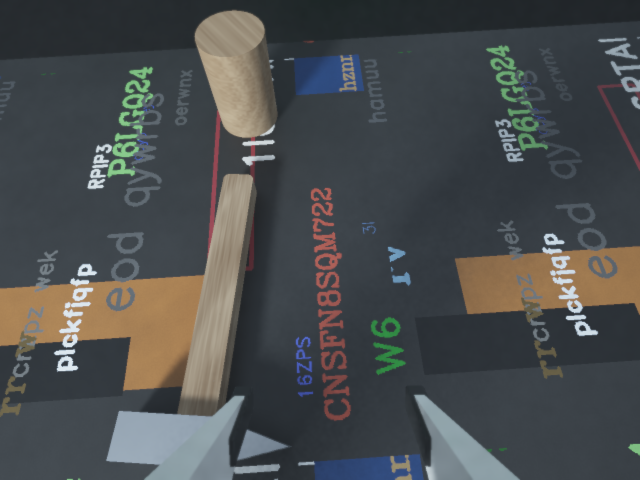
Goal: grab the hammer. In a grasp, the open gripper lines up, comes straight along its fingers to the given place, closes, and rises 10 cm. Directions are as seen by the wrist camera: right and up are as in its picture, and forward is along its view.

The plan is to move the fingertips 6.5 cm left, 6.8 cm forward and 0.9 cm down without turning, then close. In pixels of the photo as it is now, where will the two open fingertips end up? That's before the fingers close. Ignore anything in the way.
[157, 368] and [263, 367]

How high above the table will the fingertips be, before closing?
0.9 cm

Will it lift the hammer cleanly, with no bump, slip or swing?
Yes

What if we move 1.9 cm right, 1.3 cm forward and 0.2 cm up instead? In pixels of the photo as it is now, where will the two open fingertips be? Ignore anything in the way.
[302, 382] and [443, 381]

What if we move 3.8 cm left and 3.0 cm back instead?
[121, 433] and [306, 433]
